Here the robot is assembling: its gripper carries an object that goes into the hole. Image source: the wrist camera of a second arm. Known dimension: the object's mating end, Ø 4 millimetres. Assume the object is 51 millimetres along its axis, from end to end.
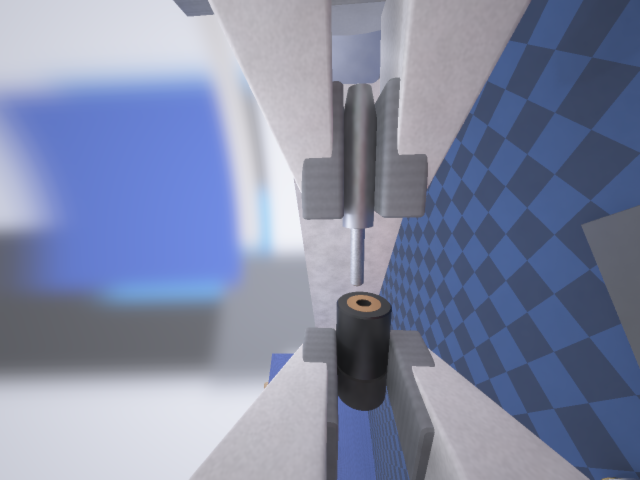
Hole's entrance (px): (363, 302)
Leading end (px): (356, 284)
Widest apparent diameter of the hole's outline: 16 px
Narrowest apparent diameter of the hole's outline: 7 px
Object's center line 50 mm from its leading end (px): (359, 95)
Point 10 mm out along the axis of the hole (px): (365, 270)
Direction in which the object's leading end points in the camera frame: [0.03, 0.96, 0.26]
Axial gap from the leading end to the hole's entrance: 5 mm
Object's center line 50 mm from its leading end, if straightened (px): (363, 99)
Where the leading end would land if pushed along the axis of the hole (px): (356, 298)
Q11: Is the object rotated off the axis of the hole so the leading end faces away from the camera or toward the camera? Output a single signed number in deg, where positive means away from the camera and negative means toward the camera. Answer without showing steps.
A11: 3.0
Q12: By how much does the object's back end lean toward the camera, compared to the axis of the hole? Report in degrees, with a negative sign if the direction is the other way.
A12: 3.0
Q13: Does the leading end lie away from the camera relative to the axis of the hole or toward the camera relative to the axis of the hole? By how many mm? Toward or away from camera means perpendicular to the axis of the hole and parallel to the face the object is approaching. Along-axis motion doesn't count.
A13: Away, 3 mm
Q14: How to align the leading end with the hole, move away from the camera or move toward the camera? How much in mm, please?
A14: Toward, 3 mm
